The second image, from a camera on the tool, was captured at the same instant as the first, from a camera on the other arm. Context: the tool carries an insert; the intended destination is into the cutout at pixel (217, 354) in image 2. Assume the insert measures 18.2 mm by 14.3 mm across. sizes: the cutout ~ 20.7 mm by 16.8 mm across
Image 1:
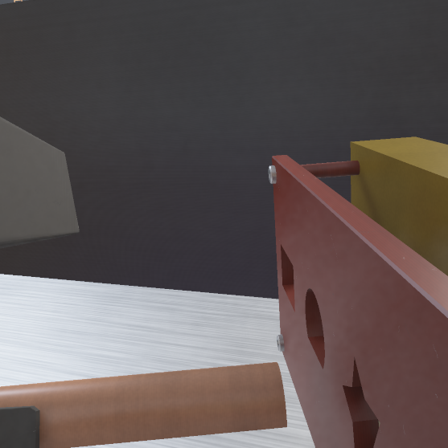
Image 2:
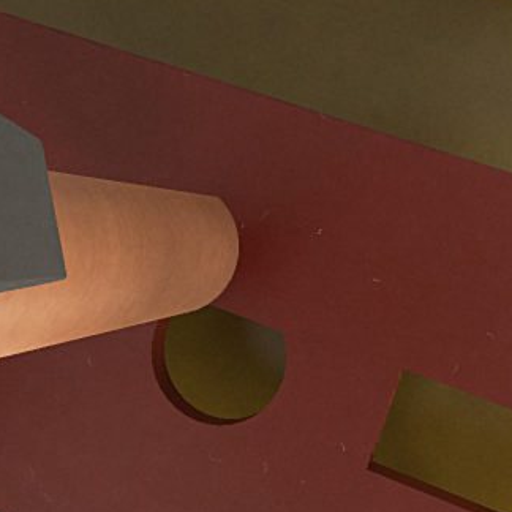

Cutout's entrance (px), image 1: (314, 329)
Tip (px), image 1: (280, 400)
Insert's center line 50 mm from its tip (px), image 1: (73, 419)
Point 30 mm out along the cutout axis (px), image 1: (195, 341)
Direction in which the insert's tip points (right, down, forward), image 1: [1.00, -0.07, 0.05]
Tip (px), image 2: (174, 246)
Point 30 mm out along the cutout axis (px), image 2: (135, 385)
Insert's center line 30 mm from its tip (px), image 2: (71, 248)
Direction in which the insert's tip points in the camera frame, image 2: [0.21, 0.00, 0.98]
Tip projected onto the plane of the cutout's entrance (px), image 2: (199, 246)
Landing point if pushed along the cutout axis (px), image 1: (323, 396)
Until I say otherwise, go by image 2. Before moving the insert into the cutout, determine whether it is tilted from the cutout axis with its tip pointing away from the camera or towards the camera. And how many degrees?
0°
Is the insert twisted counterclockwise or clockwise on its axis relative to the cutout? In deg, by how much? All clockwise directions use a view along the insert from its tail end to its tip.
Counterclockwise, 31°
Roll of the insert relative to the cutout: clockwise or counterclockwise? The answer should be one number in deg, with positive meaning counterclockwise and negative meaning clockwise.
31
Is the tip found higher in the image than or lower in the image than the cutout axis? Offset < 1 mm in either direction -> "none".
Higher
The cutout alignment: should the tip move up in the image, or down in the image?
Down
